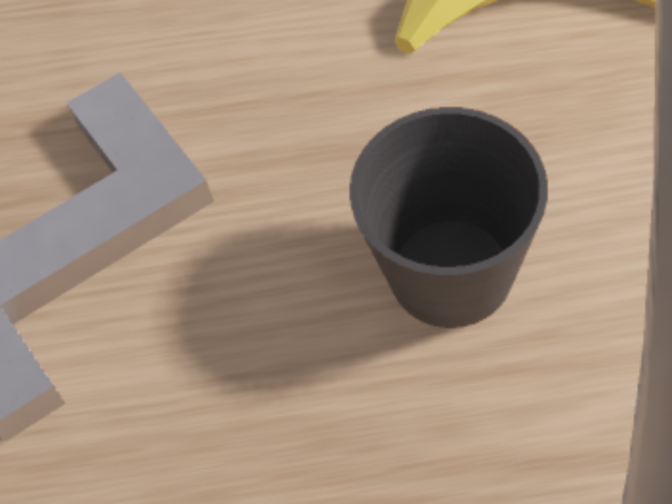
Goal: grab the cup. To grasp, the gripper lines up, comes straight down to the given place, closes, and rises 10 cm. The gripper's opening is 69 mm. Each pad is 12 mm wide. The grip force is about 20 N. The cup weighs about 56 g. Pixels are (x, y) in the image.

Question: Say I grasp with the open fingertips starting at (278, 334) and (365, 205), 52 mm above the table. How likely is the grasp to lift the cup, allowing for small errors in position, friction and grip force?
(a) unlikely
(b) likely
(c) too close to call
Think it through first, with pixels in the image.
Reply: Way in: a finger hits the cup at (352, 175).
Answer: a
